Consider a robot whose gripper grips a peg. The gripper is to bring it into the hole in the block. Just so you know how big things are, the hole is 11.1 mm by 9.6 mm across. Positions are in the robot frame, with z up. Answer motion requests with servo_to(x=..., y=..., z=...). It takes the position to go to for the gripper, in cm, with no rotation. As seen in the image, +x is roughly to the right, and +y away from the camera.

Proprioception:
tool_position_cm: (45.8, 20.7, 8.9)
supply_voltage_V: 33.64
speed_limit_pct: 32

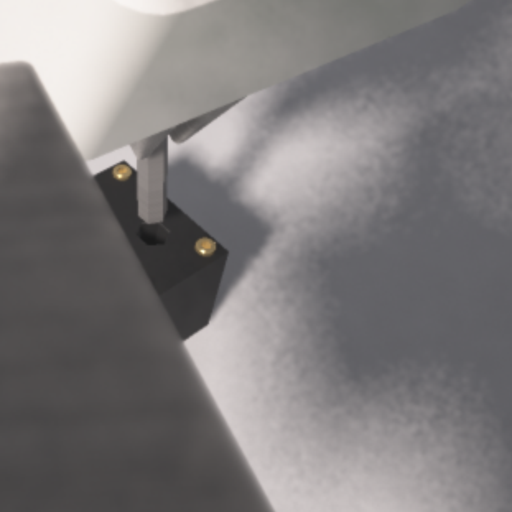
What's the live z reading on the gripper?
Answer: 8.9 cm

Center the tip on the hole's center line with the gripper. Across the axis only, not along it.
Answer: servo_to(x=45.9, y=20.6, z=8.9)
